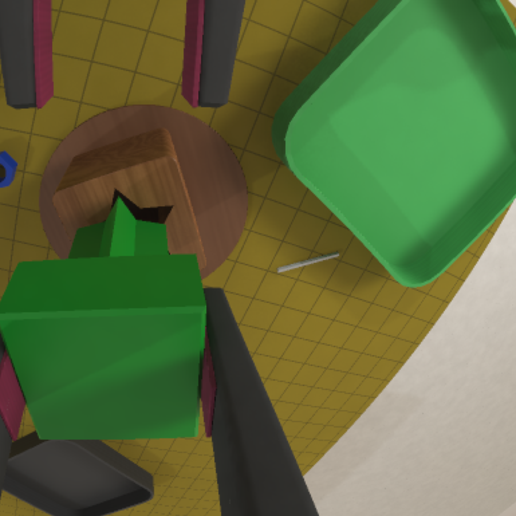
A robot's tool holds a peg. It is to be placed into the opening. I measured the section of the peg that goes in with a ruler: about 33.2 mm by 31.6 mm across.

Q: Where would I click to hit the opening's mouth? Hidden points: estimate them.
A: [132, 232]
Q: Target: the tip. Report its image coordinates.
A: [122, 237]
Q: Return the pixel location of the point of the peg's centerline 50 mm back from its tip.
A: [113, 319]
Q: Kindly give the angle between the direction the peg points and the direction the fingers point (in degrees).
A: 0°
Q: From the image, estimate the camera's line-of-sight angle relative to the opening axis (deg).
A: 26°
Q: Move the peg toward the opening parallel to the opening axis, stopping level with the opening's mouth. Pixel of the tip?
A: [122, 235]
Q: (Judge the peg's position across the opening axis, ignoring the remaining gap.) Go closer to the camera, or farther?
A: Closer.
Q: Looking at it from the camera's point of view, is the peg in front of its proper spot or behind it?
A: behind
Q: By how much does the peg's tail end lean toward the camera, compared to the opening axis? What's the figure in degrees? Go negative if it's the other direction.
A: 0
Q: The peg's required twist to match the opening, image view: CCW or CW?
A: CCW
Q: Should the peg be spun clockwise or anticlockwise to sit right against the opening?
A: anticlockwise
